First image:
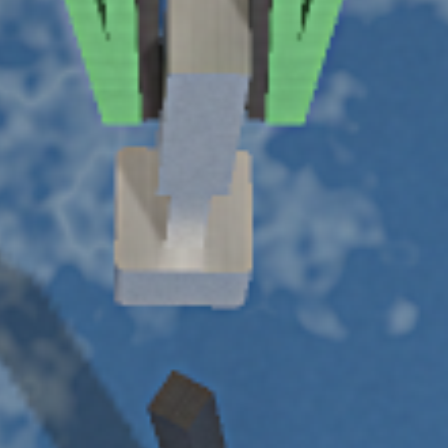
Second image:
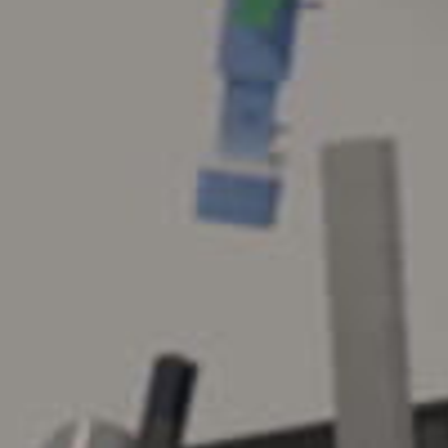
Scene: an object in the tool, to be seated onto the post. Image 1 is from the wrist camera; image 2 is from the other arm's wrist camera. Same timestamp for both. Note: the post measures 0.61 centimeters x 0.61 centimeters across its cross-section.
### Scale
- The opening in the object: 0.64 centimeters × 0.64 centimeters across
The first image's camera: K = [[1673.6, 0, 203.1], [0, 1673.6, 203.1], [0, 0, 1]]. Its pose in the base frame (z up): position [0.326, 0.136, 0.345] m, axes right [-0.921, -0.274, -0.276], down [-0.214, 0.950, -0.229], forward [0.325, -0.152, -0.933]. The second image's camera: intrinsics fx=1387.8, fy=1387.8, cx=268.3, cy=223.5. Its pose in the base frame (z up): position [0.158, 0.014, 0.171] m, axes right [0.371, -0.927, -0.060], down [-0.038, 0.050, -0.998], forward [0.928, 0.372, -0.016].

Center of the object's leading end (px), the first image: (179, 246)
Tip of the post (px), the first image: (180, 399)
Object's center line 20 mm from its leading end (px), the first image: (189, 164)
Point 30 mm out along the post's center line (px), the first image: (150, 288)
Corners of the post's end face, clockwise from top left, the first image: (173, 369), (213, 391), (187, 430), (146, 407)
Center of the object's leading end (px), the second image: (236, 210)
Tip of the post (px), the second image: (177, 360)
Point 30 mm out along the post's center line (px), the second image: (211, 207)
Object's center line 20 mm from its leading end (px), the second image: (249, 104)
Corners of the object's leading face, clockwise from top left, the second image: (200, 190), (279, 202), (273, 230), (190, 218)
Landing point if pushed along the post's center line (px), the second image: (199, 371)
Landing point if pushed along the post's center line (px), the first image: (206, 366)
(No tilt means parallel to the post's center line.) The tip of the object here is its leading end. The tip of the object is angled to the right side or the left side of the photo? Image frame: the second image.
It is angled to the right side.
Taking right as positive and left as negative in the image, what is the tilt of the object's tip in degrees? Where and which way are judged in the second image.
5°
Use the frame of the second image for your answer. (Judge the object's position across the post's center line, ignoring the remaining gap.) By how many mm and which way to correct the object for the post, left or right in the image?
4.4 mm left
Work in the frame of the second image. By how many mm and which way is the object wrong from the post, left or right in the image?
4.4 mm right
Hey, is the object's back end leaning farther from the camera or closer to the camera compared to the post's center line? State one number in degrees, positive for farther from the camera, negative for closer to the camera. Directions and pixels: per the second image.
-9
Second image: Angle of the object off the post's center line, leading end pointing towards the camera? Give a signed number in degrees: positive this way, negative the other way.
-9
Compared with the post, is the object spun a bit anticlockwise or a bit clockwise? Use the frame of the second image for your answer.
anticlockwise
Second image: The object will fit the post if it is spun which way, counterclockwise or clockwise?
clockwise
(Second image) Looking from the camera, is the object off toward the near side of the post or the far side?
Near side
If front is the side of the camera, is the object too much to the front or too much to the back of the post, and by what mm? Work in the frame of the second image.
Too much to the front, 3.5 mm.
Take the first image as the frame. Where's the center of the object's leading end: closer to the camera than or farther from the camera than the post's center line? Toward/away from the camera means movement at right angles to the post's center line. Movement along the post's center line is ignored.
Farther
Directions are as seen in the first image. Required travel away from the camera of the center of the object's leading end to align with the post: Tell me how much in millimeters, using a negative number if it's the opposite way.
-3.7
